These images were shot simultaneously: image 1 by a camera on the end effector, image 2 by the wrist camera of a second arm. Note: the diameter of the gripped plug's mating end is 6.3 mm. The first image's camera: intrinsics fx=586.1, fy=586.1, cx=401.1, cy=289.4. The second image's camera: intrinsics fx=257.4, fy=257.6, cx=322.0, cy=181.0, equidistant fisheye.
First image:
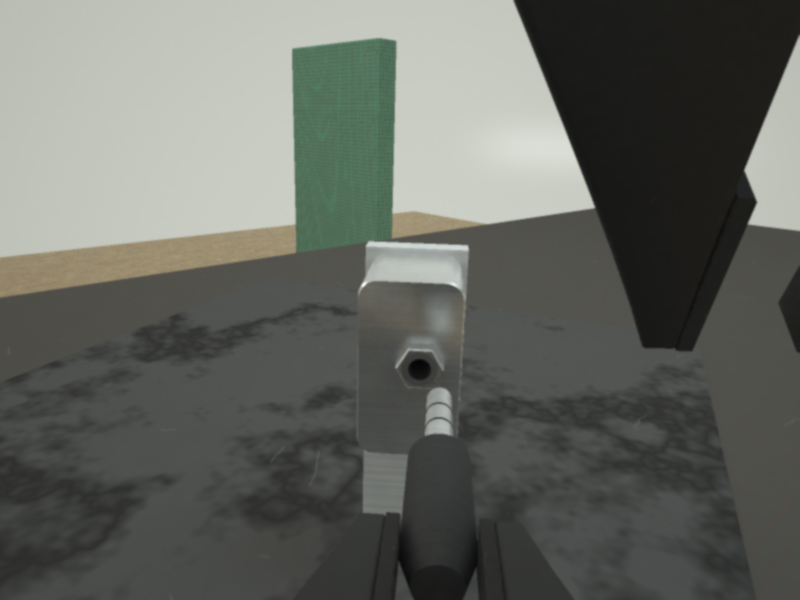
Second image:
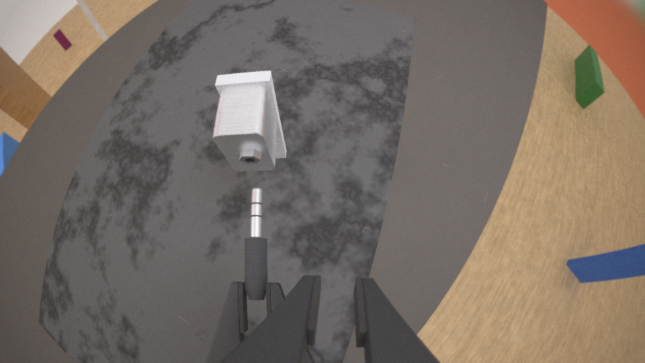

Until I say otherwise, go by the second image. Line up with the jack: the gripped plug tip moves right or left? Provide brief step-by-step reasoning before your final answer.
Tip at (257, 188), jack at (250, 160)
Gap along the axis ≈ 19.6 mm
Pushed straight in, it lands at (258, 159)
Its miss has a component of 8.4 px right
Scale that way ≈ 1.57 px/mm
Offset = 8.4 / 1.57 = 5.4 mm
Final answer: left
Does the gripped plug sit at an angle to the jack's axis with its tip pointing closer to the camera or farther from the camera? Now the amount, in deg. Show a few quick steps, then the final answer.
If it were straight, the gripped plug would be seen about 73° from end-on
It's seen about 73° from end-on
Its back end leans 73 - 73 = 0°
Final answer: 0 deg
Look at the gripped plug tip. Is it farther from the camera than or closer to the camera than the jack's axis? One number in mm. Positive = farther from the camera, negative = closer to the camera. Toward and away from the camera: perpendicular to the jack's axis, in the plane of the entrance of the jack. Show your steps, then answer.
The second image: tip at (257, 188), jack at (250, 160)
The first image: tip at (439, 397), jack at (419, 369)
Let g be the gap along the axis, d the offset away from the second image's camera, and s the offset to the right in the second image
s ≈ 5.4 mm
In the second image it looks 17.0 mm out along the axis: 0.92 g + 0.4 d - 0.01 s = 17.0
In the first image it looks 6.6 mm out along the axis: 0.4 g + 0.9 d + 0.17 s = 6.6
Solving: g = 19.6 mm, d = -2.4 mm
Final answer: -2.4
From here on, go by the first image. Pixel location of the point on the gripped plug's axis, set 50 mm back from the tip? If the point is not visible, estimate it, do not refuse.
(438, 524)
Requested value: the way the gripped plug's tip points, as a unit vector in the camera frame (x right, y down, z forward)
[0.07, -0.27, 0.96]
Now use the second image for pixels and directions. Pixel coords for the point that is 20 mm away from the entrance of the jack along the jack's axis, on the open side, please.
(248, 190)
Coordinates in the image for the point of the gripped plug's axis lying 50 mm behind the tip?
(256, 273)
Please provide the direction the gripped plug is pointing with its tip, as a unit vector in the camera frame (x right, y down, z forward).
[-0.04, -0.95, 0.32]
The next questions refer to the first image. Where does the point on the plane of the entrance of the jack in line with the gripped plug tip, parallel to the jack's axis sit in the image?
(439, 367)
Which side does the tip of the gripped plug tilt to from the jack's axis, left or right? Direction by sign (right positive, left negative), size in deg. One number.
0
